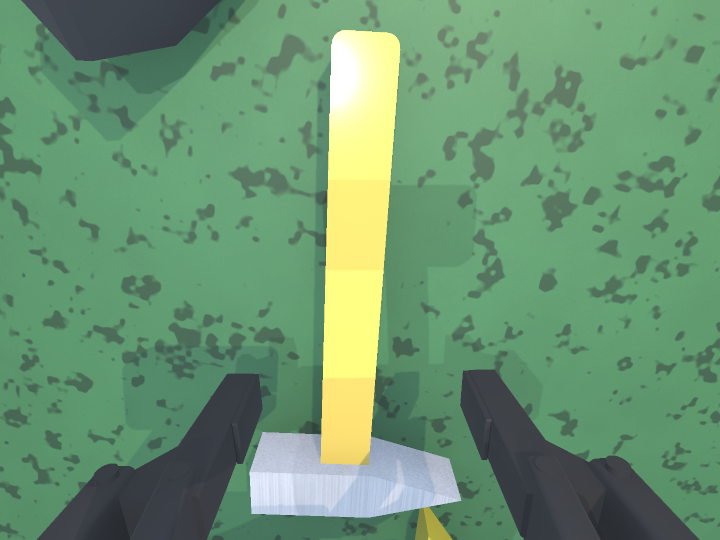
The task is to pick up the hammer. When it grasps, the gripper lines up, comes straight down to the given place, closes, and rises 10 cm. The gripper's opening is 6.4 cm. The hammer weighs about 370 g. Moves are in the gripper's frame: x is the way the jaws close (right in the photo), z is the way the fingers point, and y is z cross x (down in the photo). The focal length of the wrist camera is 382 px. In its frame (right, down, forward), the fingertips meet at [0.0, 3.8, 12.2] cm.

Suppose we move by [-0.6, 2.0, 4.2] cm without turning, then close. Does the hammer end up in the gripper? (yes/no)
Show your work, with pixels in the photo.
Open fingertips: [273, 372] and [419, 369]
Their height above the table: 0.8 cm
Way in: clear.
The fingers overlap it by 1.0 cm from their tips.
Width at the pads: 2.1 cm
Once gripped, the pads press on it head-on.
Weight: about 370 g
Center of mass: [338, 456], 4.3 cm horizontally from the middle of where it's gripped
The pads can hold that.
Answer: yes
